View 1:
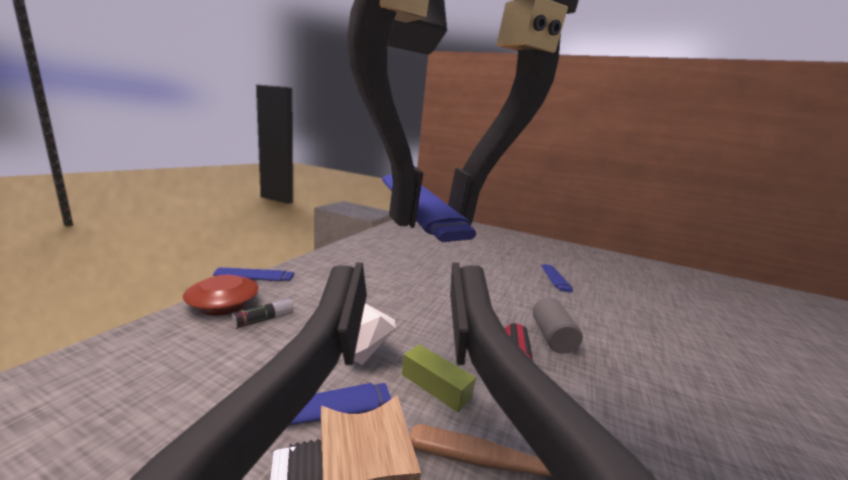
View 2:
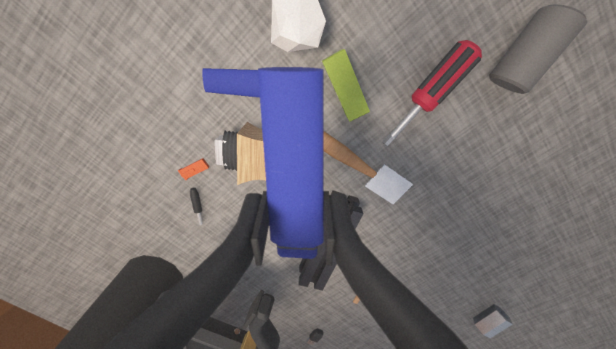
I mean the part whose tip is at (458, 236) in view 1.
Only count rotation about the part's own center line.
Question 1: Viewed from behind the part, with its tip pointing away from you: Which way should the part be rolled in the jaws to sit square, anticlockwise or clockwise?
Anticlockwise
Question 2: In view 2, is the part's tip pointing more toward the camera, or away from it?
Away
